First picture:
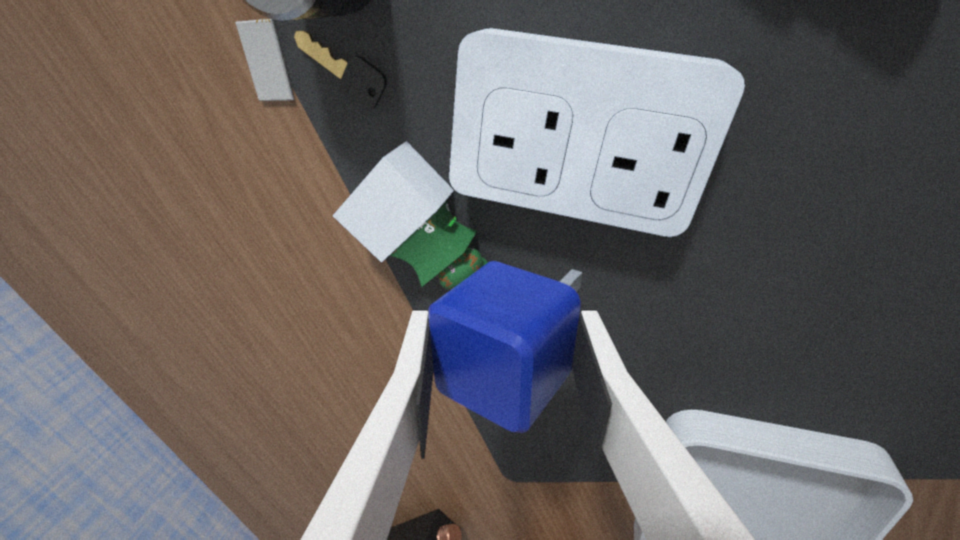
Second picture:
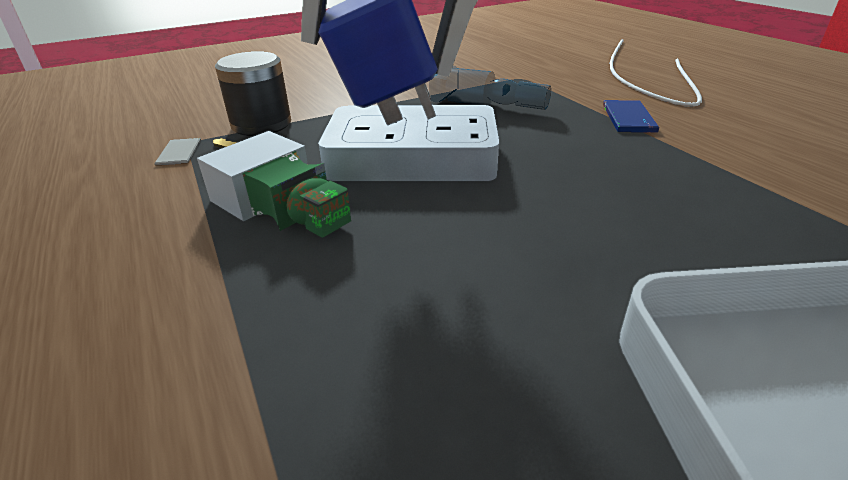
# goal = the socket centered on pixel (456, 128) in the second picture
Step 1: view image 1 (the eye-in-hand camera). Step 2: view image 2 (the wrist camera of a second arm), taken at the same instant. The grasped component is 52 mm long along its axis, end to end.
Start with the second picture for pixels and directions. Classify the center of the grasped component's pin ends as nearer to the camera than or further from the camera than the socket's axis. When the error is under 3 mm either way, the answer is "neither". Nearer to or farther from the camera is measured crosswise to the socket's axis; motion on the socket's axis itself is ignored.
Nearer
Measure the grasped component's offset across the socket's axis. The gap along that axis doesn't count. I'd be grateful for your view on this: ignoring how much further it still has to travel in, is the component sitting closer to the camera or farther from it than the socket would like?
closer
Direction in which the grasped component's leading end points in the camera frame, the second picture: [0.37, 0.75, 0.55]
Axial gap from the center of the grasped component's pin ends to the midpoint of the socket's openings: 26.2 mm
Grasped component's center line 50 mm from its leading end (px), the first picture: (477, 368)
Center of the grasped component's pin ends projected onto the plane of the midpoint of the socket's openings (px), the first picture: (559, 261)
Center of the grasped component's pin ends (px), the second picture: (410, 115)
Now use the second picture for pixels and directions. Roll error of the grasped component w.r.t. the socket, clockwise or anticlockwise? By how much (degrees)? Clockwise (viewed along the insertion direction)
Anticlockwise, 8°
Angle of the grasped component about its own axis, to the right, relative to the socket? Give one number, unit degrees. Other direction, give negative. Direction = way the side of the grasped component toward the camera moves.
8
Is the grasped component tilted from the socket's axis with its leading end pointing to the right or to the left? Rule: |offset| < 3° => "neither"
Right
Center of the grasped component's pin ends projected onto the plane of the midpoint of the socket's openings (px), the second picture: (412, 166)
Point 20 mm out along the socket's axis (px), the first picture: (647, 186)
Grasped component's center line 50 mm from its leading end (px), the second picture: (363, 5)
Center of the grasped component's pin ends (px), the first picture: (551, 294)
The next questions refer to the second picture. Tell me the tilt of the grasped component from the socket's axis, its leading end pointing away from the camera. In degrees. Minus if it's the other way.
1
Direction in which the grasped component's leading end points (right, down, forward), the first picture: [0.58, -0.42, 0.69]
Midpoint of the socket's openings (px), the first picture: (644, 167)
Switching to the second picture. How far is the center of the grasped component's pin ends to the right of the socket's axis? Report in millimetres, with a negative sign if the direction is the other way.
-23.8
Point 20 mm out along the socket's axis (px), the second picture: (457, 93)
